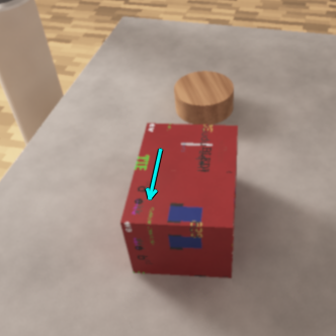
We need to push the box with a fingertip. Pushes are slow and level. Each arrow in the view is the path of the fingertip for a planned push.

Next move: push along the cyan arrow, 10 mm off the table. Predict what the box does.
It slides, and turns counterclockwise by about 30° (seen from above).
